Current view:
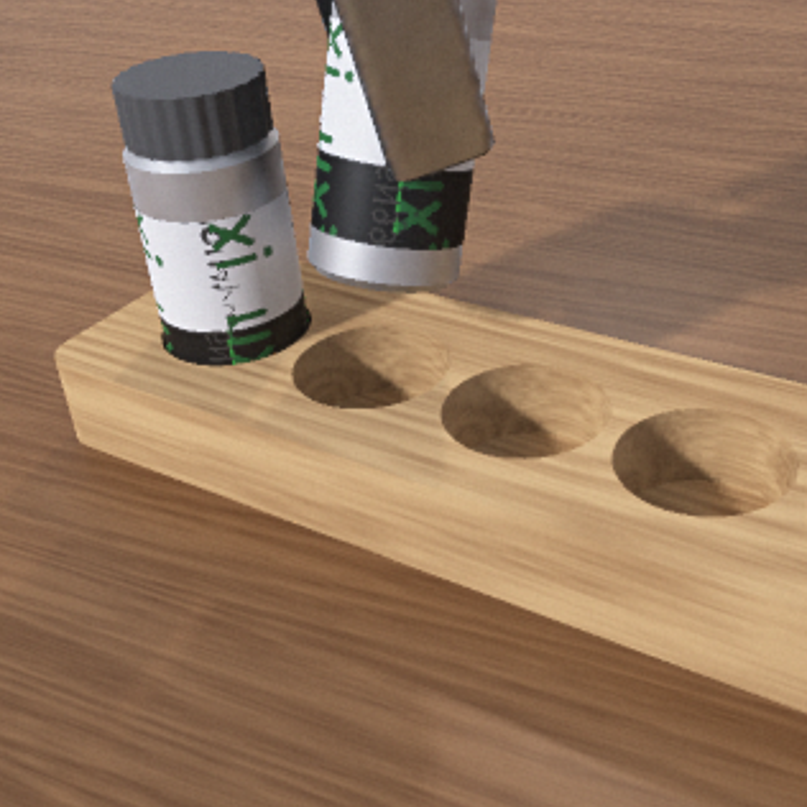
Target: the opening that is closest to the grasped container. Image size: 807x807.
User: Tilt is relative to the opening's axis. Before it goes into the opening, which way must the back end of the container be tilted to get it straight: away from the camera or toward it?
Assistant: The back end must be tilted 13° toward the camera.
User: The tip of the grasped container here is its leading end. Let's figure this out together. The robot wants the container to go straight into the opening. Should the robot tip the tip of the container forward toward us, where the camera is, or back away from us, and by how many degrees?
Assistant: Back away from us, 13 degrees.
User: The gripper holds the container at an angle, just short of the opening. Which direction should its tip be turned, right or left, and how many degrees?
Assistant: Right, 13 degrees
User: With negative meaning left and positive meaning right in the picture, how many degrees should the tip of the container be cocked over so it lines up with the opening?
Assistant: 13°
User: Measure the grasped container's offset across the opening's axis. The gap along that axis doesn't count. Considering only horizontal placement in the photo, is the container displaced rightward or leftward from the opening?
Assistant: It's displaced rightward.
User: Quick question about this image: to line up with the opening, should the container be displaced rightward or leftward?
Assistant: It should be displaced leftward.
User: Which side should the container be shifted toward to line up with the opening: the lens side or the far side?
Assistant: the lens side
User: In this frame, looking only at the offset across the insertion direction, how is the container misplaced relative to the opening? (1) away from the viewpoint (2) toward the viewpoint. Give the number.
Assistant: 1
